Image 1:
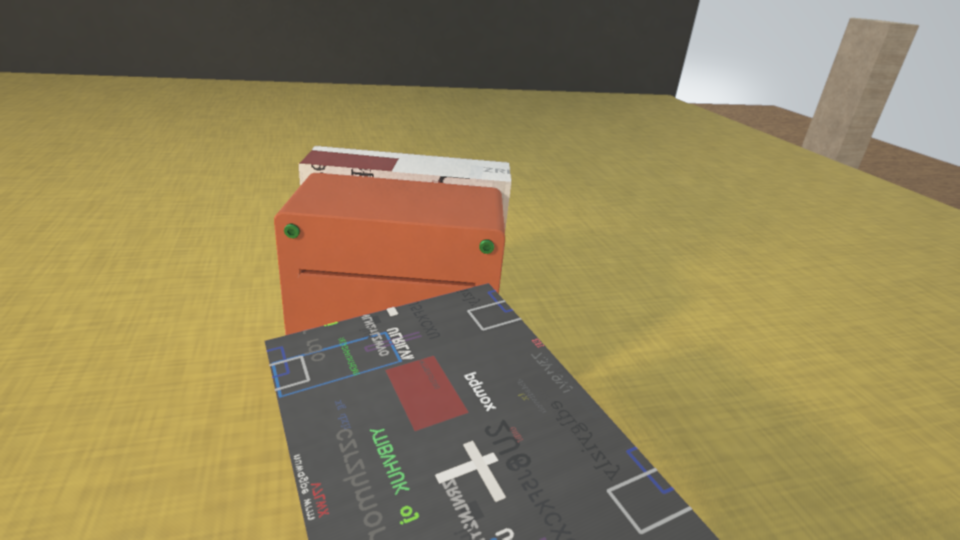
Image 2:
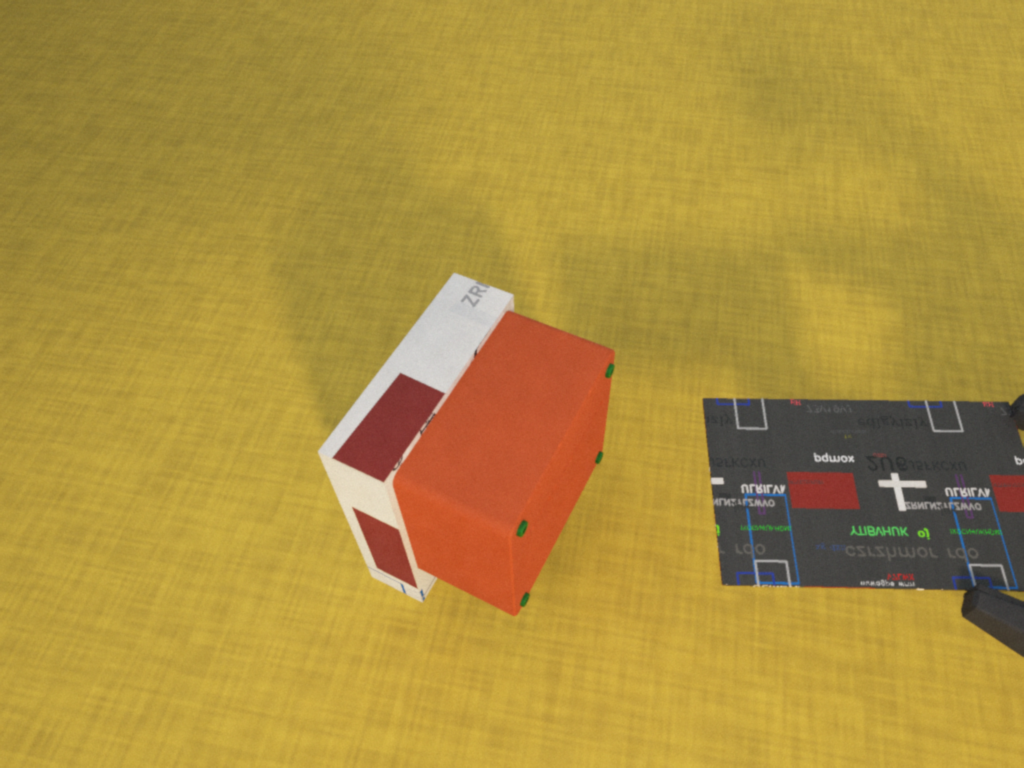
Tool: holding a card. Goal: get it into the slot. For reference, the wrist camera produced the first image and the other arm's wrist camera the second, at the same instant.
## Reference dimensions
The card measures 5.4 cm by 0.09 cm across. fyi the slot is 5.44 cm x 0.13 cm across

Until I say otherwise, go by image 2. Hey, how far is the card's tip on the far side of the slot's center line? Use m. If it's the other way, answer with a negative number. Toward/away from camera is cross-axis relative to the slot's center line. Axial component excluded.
-0.0107
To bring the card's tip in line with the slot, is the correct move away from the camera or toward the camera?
Away
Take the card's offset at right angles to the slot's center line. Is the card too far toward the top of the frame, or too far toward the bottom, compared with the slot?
Too far toward the top
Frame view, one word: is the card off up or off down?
up
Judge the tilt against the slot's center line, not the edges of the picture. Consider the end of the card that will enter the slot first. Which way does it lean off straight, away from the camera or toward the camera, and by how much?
Toward the camera, 13°
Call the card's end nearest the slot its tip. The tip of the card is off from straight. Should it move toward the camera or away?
away
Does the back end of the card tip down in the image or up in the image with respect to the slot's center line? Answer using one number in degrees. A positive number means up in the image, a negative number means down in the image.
22
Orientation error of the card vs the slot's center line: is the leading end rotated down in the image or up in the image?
Down
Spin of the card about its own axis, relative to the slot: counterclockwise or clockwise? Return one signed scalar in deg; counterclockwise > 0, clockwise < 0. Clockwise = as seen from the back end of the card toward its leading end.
6
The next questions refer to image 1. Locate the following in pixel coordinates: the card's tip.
[384, 310]
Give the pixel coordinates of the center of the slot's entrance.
[388, 278]
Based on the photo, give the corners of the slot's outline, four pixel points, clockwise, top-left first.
[303, 270], [472, 283], [472, 287], [303, 274]
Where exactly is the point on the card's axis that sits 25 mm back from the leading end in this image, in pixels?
[421, 376]
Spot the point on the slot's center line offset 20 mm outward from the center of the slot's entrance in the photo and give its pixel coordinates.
[377, 314]
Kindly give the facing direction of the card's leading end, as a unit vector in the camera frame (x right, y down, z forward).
[-0.43, -0.47, 0.77]
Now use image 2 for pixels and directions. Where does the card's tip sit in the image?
[711, 486]
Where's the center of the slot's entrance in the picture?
[564, 469]
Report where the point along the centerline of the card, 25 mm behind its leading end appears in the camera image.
[805, 487]
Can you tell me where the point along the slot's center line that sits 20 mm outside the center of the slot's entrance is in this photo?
[627, 496]
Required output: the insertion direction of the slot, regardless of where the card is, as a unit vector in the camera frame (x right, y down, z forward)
[-0.89, -0.36, 0.29]
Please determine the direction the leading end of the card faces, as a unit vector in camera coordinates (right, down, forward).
[-1.00, -0.01, 0.04]
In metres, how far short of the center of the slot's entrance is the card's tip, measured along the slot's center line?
0.0408 m
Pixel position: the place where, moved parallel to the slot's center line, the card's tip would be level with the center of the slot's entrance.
[574, 429]
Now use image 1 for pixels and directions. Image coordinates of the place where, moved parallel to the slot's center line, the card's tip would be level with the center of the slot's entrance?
[406, 236]
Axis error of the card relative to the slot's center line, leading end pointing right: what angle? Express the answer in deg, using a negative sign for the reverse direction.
-25
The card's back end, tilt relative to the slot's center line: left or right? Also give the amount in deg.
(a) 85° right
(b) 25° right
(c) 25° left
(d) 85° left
b
